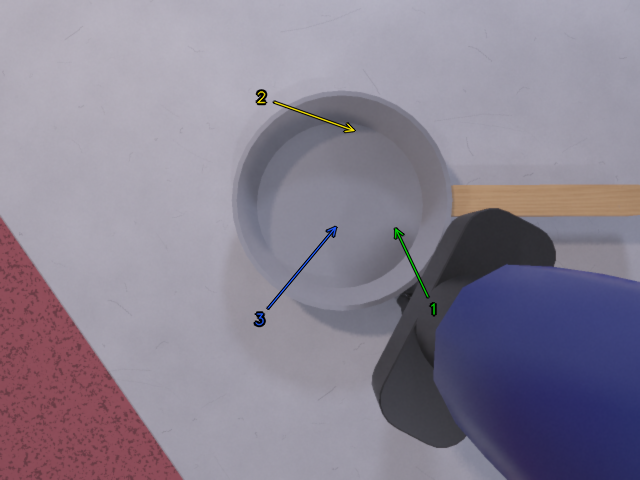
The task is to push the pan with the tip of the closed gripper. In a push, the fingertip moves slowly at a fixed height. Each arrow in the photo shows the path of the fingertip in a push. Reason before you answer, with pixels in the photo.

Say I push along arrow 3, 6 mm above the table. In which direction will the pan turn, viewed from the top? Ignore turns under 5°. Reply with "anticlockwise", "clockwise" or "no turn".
Center of mass: (354, 203)
Path: (268, 308) to (335, 227)
Looking along the push, its line passes 1 mm right of the center of mass.
That leaves almost no lever to turn it.
Answer: no turn
